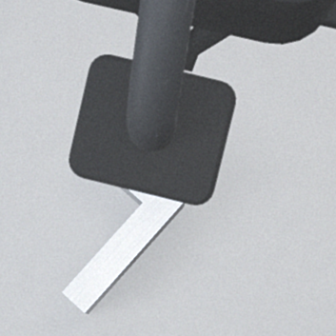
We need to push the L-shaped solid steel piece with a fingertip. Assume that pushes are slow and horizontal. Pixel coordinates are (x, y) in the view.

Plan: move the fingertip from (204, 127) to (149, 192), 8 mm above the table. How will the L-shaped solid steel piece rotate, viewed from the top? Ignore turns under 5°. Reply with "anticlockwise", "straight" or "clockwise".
straight
